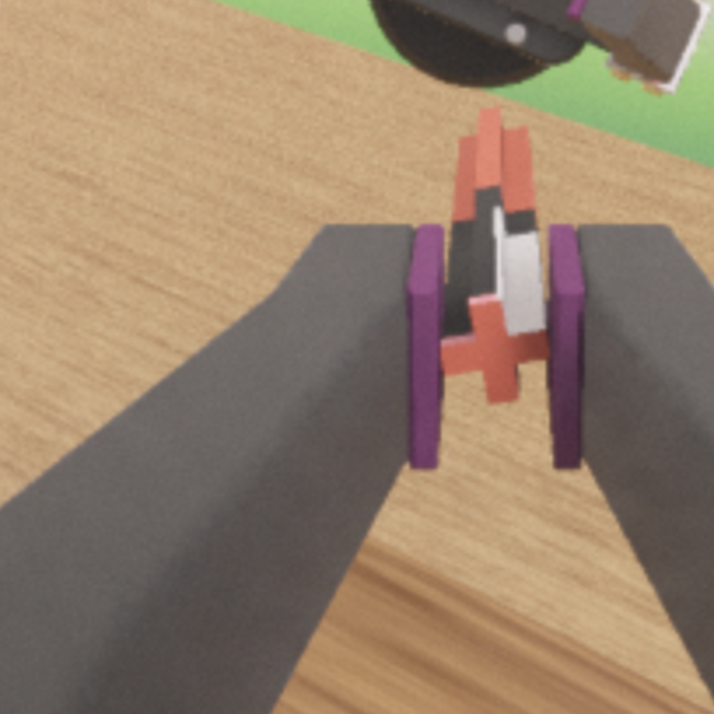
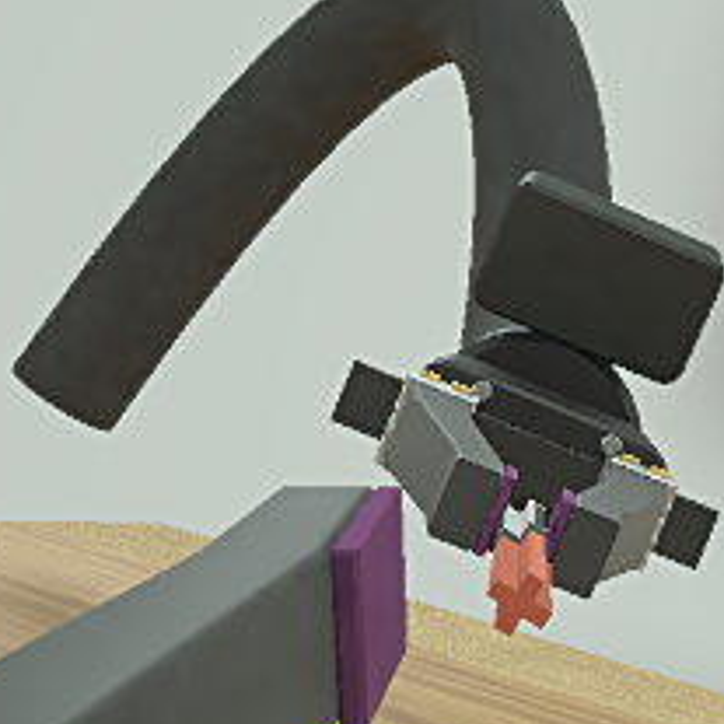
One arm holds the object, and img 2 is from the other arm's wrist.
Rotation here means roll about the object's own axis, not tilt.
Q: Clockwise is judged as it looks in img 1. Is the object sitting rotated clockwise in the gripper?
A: No

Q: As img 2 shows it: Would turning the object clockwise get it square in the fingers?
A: No

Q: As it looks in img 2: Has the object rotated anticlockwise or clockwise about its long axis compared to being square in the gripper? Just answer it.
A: Clockwise

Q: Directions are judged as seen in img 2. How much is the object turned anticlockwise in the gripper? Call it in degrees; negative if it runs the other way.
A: -10
